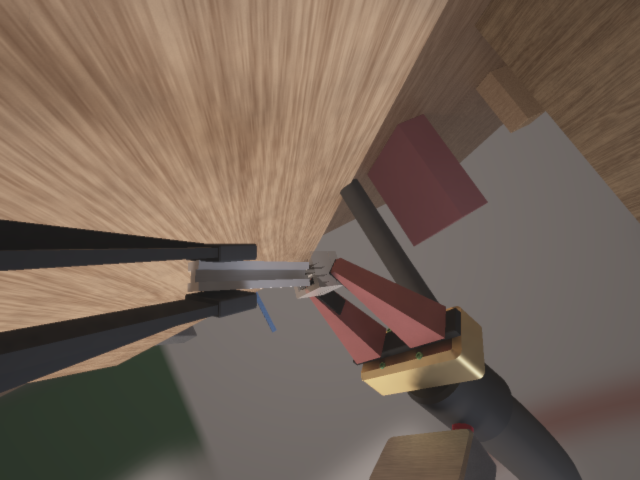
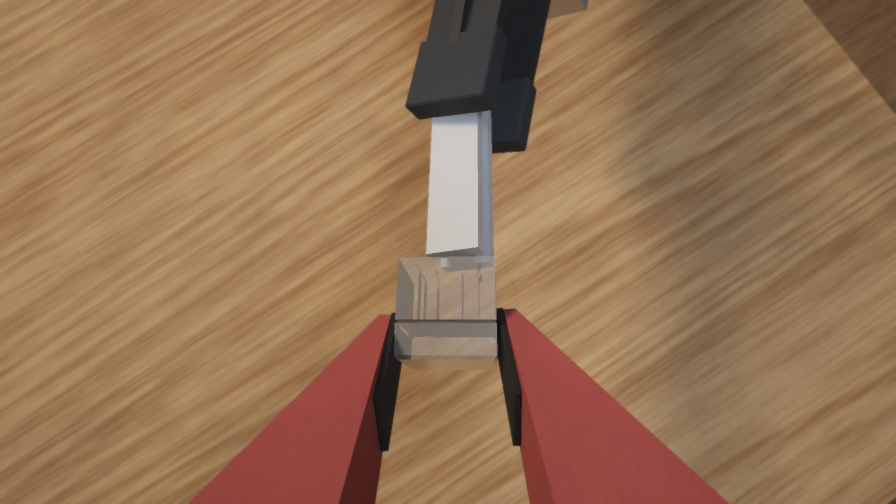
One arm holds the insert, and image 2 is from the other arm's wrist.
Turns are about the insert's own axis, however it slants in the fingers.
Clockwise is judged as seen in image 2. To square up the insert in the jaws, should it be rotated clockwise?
no

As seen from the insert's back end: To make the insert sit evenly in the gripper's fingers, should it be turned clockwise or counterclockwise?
clockwise
